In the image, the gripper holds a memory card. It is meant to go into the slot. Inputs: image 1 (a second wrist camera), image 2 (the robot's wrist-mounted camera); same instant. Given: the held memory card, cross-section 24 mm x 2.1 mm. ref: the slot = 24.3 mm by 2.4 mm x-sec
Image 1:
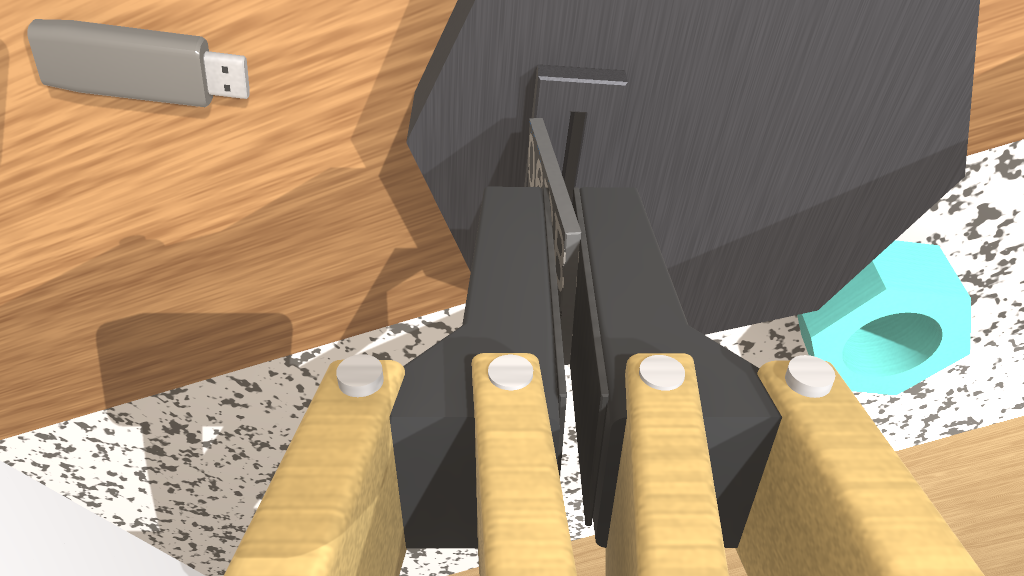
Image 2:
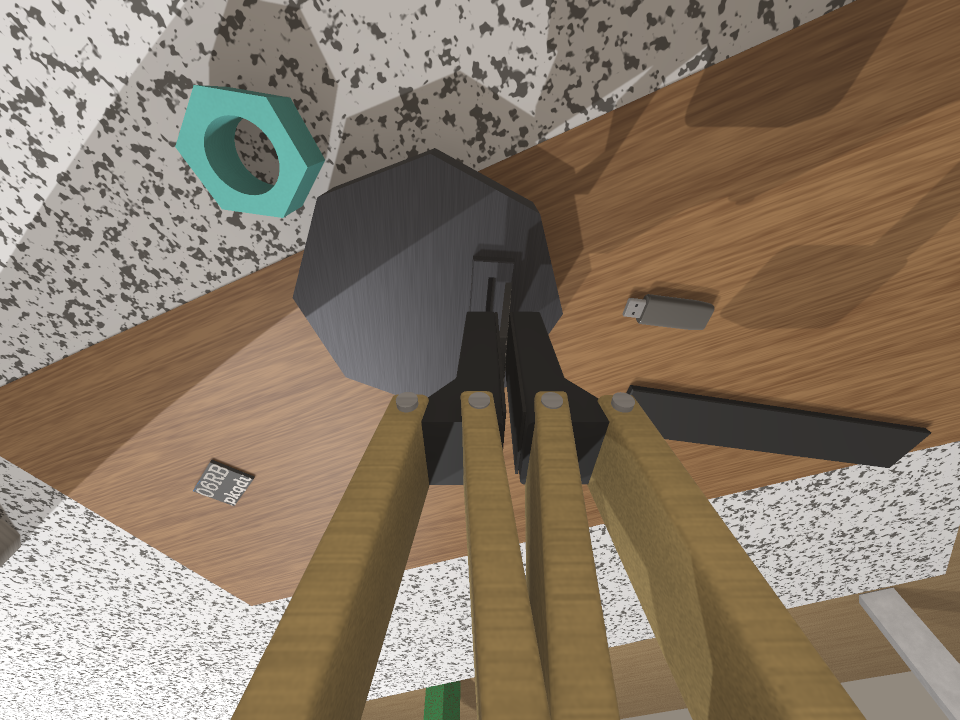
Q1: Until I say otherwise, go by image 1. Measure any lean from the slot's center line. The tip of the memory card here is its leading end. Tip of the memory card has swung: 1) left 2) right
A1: 1

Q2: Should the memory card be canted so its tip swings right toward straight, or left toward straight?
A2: Right

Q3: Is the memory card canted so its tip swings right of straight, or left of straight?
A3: Left

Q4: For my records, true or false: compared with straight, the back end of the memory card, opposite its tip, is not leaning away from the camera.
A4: True

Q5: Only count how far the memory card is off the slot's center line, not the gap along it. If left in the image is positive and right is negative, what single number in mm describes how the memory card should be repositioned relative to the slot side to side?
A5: -6.0 mm

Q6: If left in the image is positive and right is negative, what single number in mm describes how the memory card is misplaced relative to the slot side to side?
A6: +6.0 mm

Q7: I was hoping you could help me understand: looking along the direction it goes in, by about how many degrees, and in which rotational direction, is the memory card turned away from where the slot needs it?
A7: 4° counterclockwise

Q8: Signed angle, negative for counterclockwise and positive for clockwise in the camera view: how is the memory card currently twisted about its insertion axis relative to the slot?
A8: -4°

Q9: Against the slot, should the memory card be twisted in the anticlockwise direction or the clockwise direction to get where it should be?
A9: clockwise

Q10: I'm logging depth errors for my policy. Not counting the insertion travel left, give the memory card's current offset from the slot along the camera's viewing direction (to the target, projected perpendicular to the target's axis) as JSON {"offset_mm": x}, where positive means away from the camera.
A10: {"offset_mm": -0.7}

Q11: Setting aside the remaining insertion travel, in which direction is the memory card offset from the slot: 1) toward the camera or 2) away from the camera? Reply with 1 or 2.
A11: 1
